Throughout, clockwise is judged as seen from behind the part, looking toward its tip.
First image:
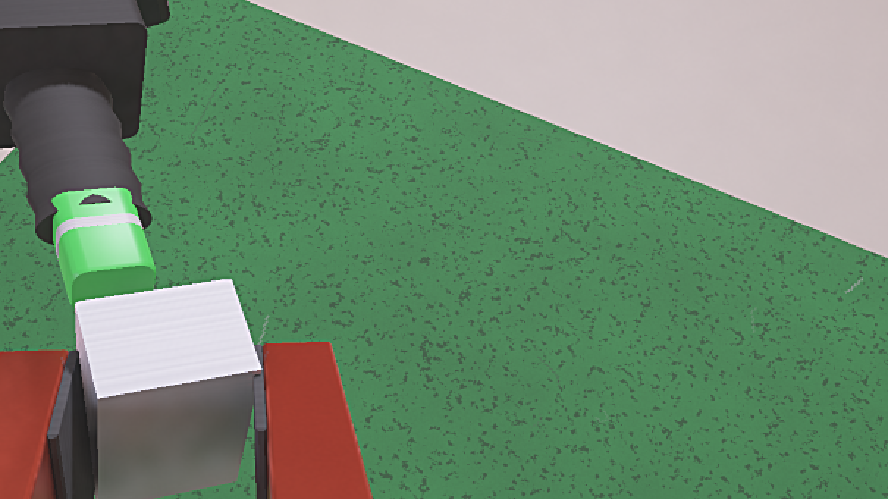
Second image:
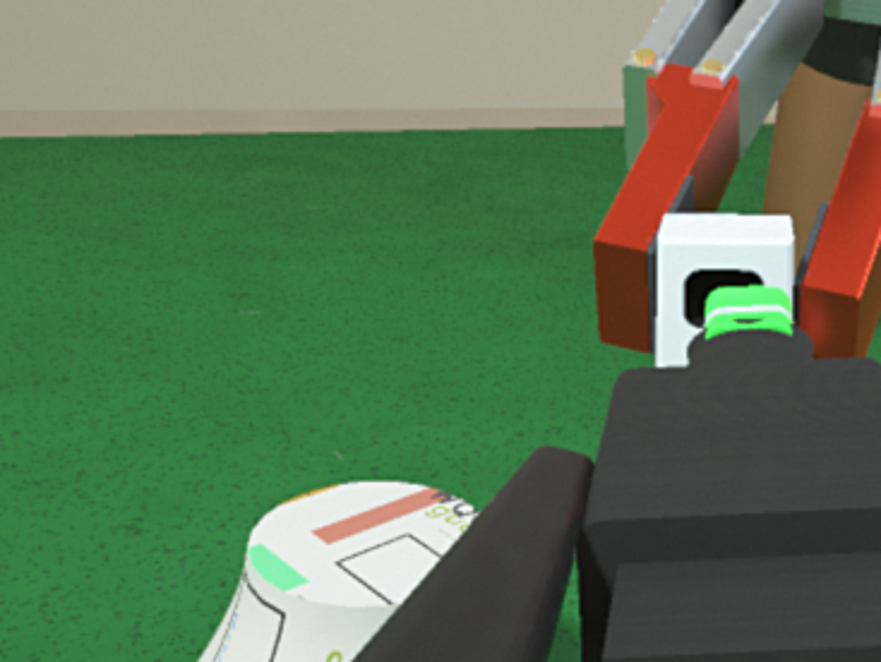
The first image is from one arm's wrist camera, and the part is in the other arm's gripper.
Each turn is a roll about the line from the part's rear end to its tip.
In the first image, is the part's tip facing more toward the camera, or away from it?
Toward
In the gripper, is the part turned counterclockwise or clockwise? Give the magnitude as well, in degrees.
Counterclockwise, 17 degrees
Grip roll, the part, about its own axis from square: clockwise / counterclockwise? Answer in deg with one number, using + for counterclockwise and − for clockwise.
+17
